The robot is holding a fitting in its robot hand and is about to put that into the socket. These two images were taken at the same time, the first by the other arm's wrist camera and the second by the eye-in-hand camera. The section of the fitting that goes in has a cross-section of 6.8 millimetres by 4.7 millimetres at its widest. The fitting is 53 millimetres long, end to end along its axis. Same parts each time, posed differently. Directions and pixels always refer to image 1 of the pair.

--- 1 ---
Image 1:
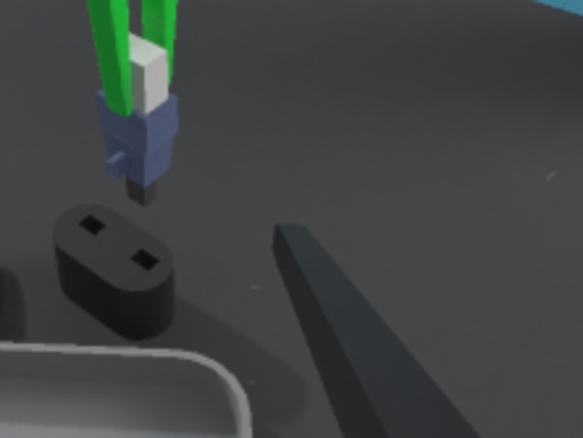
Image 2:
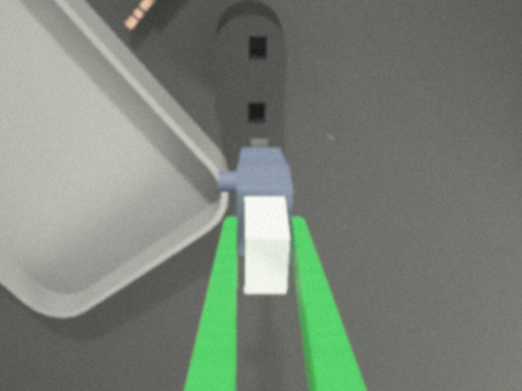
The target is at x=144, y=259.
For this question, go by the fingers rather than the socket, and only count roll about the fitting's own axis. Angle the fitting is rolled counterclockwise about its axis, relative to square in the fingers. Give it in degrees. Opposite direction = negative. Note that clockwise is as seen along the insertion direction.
0

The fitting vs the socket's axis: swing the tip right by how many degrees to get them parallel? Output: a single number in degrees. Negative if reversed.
0

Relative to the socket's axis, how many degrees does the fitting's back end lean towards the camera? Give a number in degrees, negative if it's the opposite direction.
0

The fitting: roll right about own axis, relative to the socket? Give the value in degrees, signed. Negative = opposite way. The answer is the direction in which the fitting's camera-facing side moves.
0

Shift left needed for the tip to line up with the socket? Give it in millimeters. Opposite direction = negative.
0.0

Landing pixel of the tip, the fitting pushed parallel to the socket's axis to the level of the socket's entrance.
x=144, y=259

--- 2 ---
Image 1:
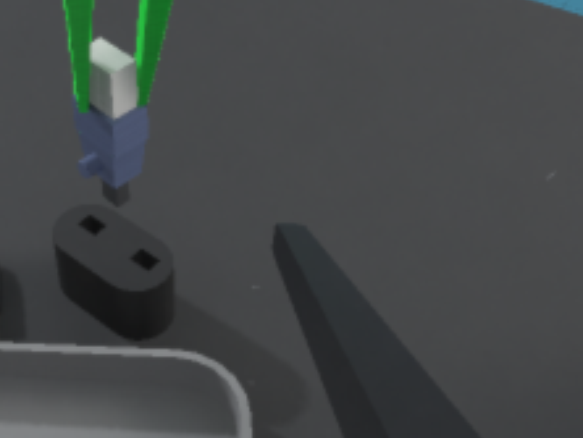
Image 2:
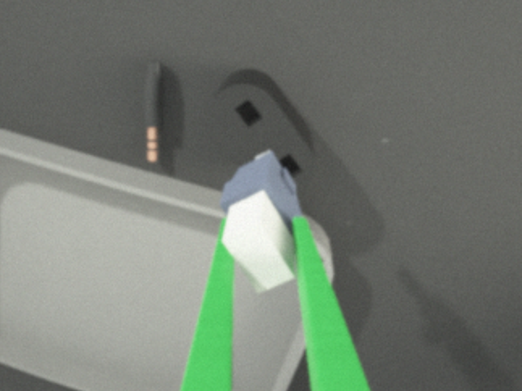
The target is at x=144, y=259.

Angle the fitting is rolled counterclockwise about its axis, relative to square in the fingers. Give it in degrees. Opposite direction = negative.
31

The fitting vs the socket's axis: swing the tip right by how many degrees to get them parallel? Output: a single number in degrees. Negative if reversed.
0

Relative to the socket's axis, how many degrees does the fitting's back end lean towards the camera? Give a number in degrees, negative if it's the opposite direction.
0

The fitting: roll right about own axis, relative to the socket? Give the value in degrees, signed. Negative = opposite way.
-6

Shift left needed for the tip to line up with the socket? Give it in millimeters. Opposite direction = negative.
-7.3

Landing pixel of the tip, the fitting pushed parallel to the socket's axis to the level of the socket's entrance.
x=119, y=241

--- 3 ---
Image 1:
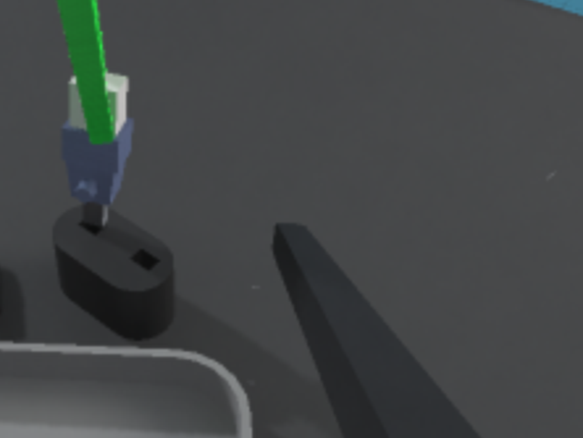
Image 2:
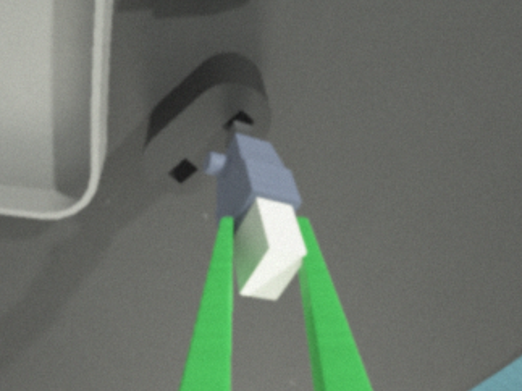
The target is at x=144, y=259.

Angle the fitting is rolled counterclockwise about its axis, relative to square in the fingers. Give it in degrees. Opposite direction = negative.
-24

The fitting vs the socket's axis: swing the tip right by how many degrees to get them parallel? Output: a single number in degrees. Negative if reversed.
5

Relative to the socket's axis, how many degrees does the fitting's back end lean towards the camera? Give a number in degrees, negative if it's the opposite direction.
-5

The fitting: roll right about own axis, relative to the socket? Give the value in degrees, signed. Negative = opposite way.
23

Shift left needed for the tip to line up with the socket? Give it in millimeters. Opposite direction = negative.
-14.3

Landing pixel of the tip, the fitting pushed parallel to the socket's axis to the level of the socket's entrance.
x=95, y=225

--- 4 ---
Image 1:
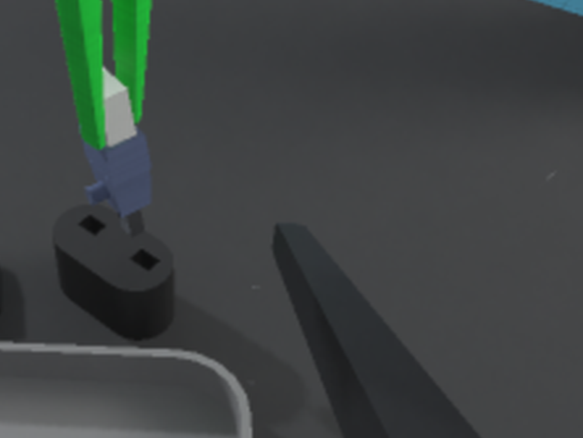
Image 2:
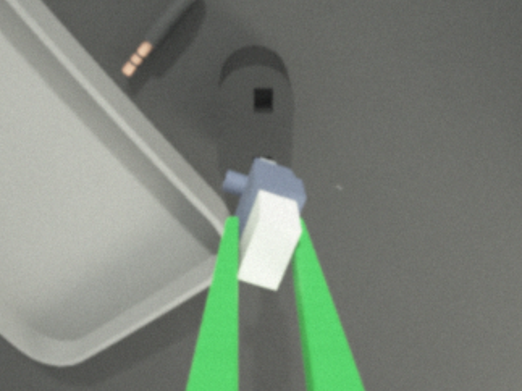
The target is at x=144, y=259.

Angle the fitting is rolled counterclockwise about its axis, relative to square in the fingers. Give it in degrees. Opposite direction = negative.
-19

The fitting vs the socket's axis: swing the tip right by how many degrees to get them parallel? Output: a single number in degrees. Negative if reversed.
-7

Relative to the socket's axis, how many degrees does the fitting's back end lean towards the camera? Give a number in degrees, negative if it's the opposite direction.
-5

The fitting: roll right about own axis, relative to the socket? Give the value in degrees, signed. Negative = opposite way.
-19

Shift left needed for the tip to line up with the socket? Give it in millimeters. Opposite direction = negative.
-3.0

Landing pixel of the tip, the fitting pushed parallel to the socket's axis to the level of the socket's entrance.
x=134, y=251
